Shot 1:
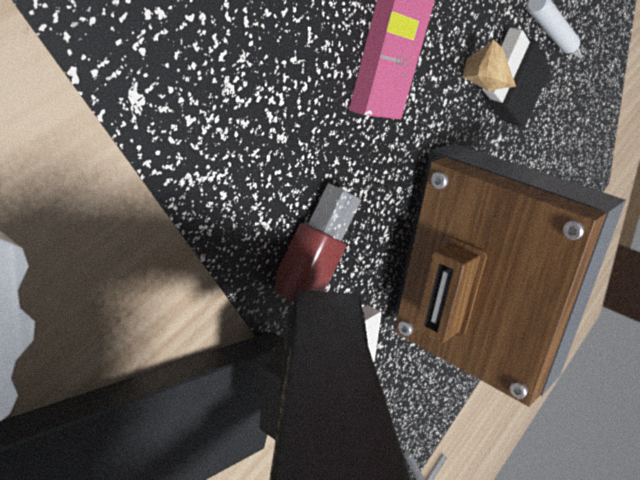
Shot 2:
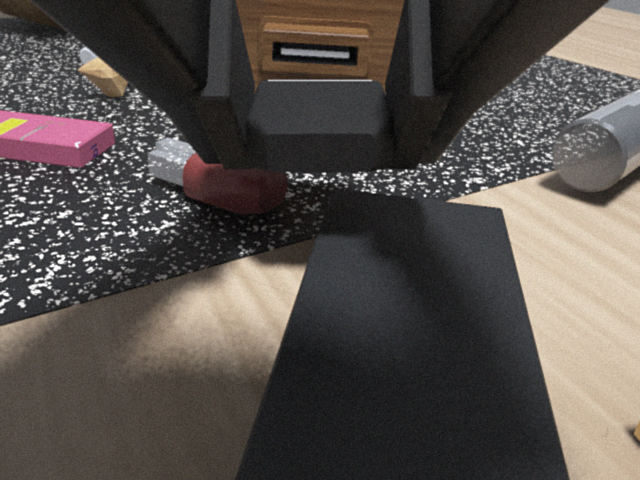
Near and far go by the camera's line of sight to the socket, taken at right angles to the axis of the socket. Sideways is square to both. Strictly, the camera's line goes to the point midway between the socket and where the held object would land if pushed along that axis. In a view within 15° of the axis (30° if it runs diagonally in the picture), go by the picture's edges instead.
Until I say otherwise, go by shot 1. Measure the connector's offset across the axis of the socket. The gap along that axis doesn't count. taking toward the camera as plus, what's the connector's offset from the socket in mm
-1.3 mm

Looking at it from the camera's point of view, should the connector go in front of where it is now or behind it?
front

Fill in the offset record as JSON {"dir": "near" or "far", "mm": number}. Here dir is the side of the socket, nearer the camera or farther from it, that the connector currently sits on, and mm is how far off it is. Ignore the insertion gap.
{"dir": "far", "mm": 1.3}

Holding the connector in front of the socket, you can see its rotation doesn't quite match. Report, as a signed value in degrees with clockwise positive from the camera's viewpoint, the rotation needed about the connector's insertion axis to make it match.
+3.4 degrees

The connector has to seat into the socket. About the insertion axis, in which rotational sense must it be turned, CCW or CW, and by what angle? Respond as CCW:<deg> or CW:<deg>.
CW:3.4

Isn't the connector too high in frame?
No
